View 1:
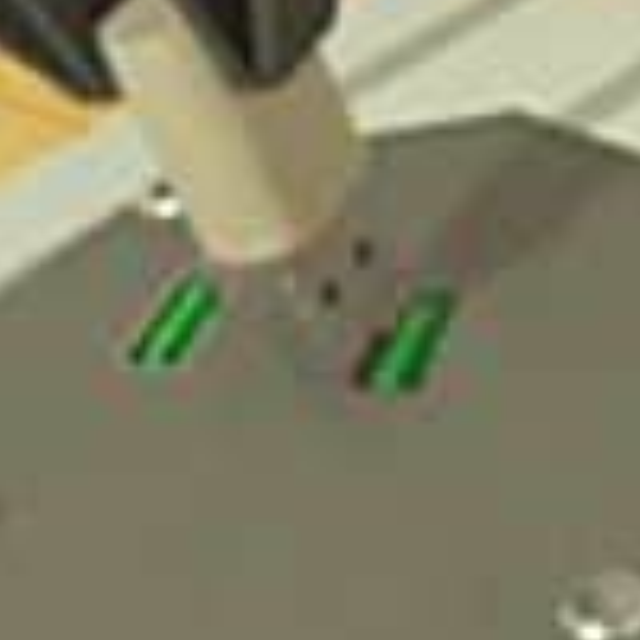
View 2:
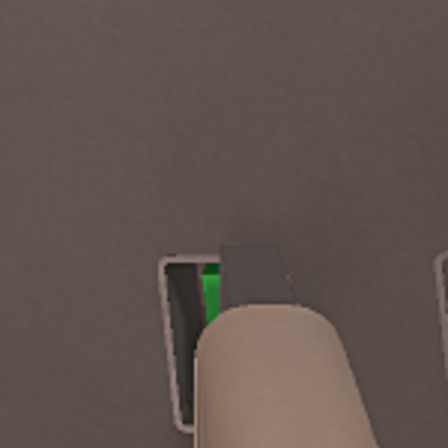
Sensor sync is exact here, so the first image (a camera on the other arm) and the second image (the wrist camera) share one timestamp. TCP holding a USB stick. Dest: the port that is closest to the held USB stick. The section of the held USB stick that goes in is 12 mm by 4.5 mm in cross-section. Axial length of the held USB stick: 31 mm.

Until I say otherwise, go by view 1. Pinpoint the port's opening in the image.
(413, 337)

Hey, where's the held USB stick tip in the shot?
(351, 331)

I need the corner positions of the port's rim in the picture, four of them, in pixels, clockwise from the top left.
(412, 287), (467, 292), (415, 390), (357, 385)

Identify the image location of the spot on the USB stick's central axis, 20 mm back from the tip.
(247, 119)

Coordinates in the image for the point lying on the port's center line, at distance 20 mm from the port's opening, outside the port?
(365, 126)

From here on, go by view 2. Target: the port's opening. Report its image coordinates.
(204, 344)

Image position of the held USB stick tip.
(249, 326)

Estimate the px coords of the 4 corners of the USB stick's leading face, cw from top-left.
(218, 243), (281, 243), (281, 409), (218, 409)

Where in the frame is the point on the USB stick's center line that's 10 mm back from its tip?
(265, 403)

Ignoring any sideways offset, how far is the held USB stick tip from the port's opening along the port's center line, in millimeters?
2 mm

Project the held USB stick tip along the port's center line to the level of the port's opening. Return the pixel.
(253, 311)

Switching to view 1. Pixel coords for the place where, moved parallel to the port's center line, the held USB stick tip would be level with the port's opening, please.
(357, 352)

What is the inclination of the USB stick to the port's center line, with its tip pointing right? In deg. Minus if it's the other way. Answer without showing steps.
10

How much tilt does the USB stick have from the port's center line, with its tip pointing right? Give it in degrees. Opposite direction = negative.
10

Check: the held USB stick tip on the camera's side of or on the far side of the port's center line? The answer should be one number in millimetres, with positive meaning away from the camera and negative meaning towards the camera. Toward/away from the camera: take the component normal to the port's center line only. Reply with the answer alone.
0

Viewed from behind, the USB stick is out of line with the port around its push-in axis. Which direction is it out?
Clockwise

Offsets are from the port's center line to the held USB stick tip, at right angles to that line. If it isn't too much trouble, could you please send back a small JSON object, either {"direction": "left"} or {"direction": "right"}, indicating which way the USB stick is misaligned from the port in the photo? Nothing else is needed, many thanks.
{"direction": "left"}

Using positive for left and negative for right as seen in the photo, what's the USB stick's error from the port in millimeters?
+5 mm

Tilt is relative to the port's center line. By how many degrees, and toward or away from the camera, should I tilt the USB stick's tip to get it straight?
6 degrees, away from the camera.

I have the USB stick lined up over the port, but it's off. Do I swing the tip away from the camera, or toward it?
Away from the camera.
